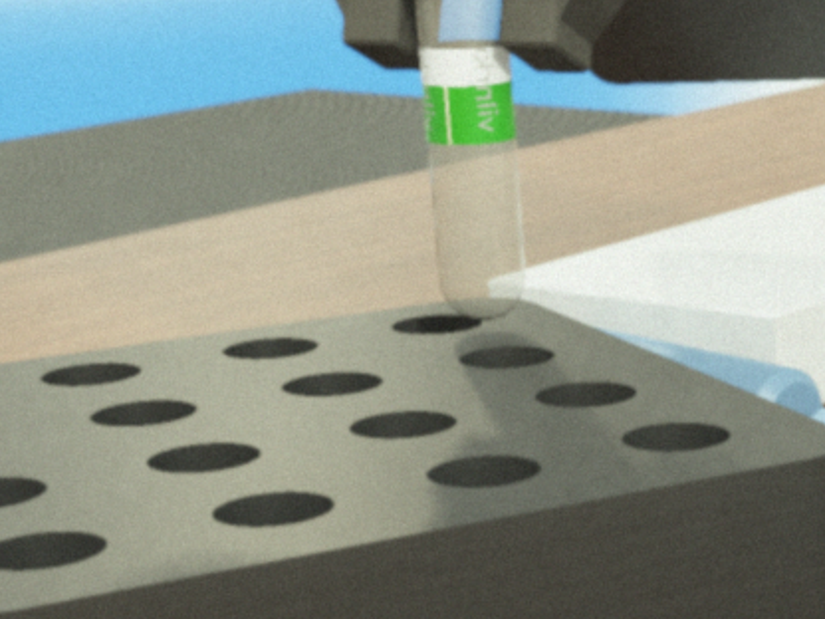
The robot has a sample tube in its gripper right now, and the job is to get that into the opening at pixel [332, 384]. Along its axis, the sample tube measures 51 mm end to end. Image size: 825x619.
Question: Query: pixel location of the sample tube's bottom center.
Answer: [485, 318]
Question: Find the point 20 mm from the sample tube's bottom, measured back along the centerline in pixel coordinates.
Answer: [474, 174]
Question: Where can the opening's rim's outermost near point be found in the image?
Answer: [332, 396]
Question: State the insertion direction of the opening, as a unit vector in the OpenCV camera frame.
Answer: [0.02, 0.94, 0.34]
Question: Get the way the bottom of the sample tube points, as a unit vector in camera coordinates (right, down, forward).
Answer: [0.02, 0.94, 0.34]
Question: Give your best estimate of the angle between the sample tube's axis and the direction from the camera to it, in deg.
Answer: 78
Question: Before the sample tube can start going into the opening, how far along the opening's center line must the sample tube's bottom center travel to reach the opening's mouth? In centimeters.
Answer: 0.16 cm
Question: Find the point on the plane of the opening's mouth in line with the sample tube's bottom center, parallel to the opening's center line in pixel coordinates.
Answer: [486, 330]
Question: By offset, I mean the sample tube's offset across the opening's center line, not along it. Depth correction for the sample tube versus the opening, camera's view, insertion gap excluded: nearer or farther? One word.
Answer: nearer
